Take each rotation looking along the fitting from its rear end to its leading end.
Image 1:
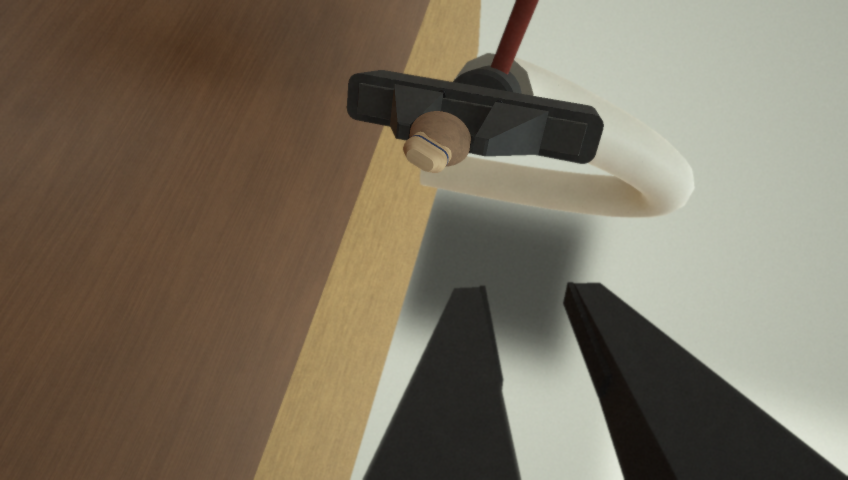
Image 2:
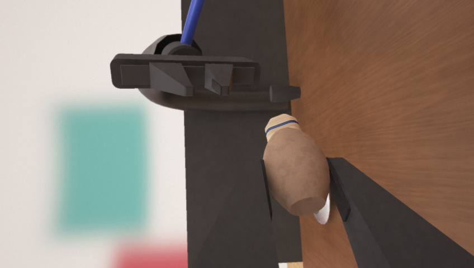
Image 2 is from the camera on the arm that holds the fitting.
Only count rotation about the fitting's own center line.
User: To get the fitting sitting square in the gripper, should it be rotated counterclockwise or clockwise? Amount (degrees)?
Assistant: 21° clockwise
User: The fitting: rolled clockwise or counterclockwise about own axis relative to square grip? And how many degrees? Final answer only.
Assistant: 21° counterclockwise
